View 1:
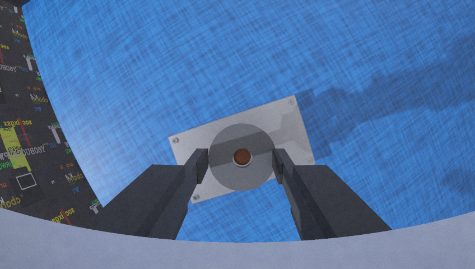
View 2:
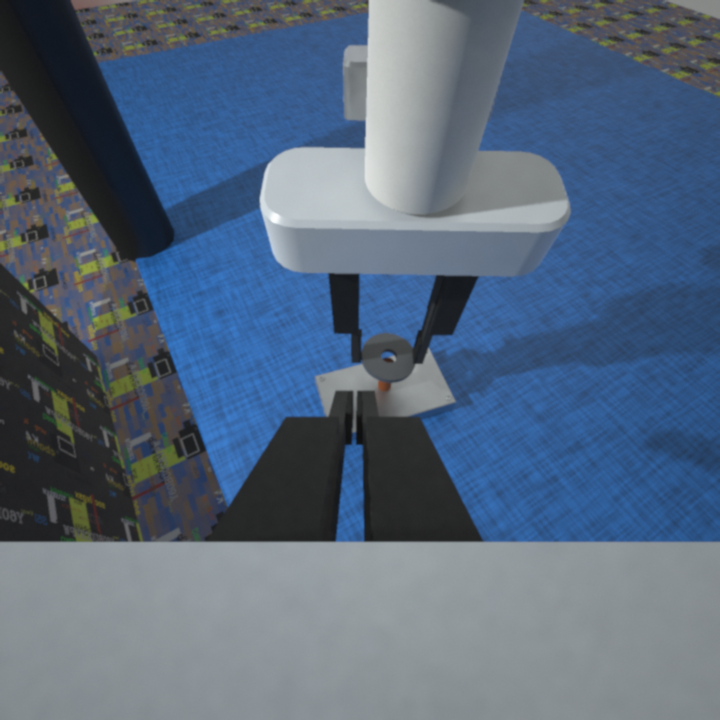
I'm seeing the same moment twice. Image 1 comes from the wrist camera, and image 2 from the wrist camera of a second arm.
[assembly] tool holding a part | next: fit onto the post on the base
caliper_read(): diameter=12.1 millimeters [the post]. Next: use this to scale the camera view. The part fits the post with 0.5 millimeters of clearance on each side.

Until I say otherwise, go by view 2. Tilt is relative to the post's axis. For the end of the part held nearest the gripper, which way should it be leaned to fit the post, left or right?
left
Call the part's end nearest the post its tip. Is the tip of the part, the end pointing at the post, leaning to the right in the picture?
No
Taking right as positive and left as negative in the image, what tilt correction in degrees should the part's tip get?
7°
